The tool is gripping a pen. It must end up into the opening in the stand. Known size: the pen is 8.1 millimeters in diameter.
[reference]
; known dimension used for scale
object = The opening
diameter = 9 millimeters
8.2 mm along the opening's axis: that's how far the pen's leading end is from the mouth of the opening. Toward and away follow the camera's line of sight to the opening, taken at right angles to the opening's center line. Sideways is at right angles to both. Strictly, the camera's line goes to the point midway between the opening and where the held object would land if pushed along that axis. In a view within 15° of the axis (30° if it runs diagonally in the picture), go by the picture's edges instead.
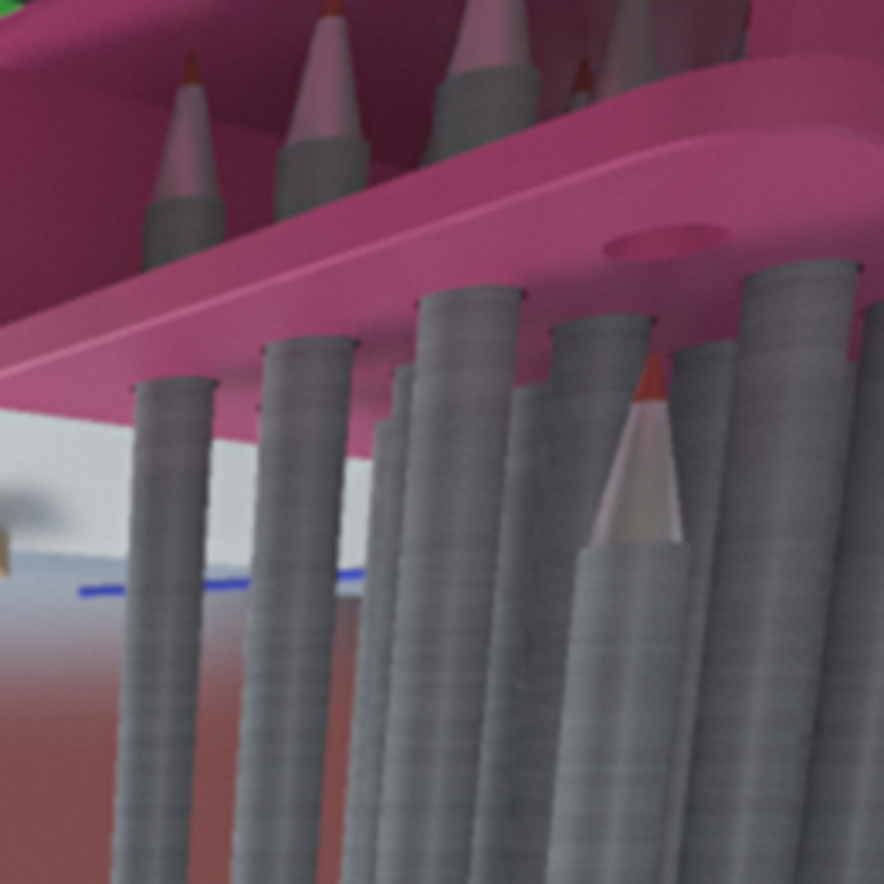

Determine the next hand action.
It's lined up and straight, so slide it straight in.

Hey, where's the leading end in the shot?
[654, 355]

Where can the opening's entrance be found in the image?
[665, 242]

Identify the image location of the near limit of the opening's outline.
[667, 225]

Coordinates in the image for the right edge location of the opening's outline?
[732, 234]

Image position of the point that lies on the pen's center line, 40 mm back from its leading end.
[600, 873]

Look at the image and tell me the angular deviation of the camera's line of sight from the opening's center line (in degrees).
75.4°

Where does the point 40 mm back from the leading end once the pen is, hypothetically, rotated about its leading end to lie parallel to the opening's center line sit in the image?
[600, 873]

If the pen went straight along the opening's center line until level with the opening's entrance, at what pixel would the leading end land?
[666, 241]

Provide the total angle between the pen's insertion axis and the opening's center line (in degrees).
0.1°
